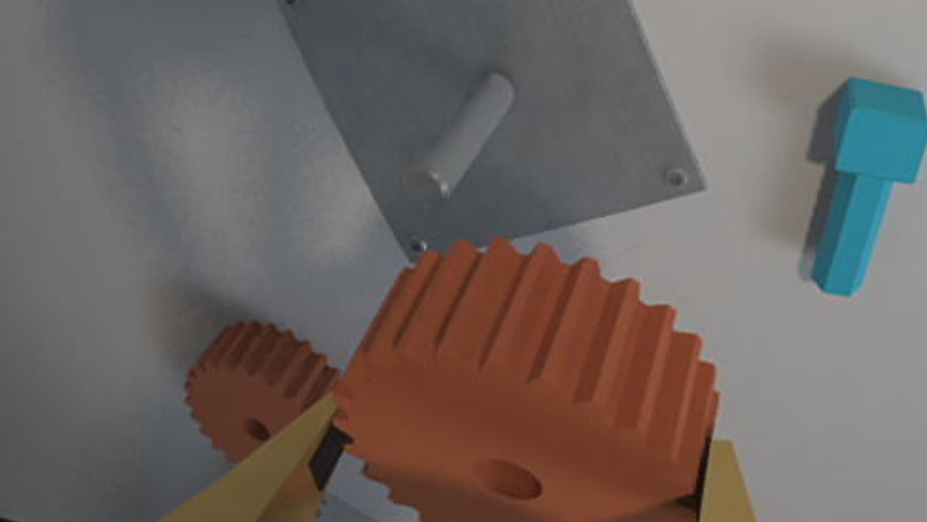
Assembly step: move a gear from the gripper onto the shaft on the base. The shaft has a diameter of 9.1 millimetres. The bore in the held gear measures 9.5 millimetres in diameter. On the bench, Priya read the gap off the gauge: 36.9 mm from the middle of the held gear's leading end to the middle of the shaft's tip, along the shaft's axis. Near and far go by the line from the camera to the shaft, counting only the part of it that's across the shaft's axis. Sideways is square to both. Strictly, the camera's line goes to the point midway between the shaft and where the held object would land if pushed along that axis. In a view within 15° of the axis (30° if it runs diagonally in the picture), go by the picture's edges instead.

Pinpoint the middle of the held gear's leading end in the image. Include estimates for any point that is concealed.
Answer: (547,367)
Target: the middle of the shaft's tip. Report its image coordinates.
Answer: (423,188)
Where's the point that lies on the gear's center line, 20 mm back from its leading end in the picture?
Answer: (508,477)
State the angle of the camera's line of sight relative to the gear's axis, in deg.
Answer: 53.3°
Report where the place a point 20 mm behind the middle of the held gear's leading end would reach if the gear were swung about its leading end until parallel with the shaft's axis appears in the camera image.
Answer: (513,465)
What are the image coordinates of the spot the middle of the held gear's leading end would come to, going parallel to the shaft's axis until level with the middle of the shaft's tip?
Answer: (597,231)
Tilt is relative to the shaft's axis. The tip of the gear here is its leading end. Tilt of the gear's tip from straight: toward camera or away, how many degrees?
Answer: Toward, 9.0°
